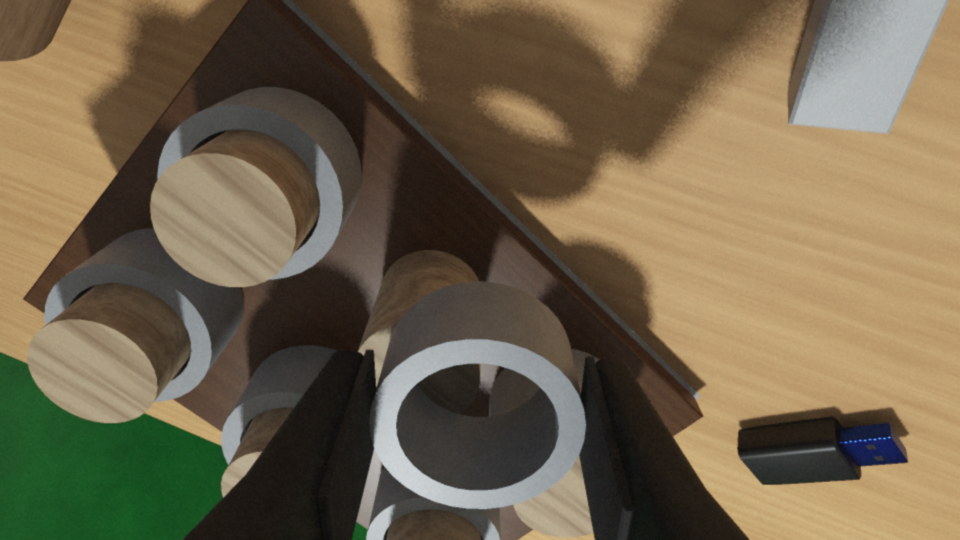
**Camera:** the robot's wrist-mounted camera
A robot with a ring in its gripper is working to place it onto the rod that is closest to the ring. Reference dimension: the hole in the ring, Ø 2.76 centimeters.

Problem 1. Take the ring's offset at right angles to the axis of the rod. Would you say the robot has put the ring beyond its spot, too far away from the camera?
No
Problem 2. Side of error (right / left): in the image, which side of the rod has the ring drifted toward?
Right
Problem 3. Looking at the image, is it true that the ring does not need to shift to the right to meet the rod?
Yes
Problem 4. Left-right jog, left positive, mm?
12.2 mm
